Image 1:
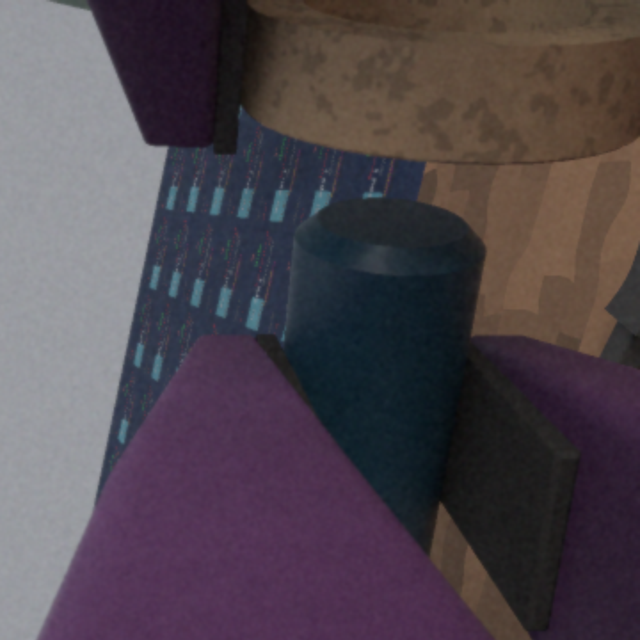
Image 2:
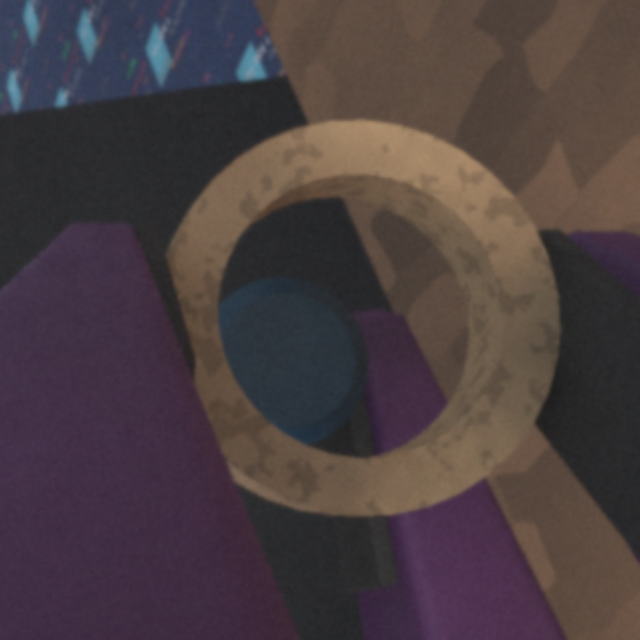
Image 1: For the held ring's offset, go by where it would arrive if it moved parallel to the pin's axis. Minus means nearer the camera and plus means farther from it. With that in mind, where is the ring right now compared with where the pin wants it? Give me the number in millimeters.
+2.6 mm
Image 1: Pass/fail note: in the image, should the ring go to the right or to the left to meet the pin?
To the left
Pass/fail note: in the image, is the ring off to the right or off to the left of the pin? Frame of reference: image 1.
Off to the right
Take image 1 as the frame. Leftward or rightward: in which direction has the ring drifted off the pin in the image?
Rightward
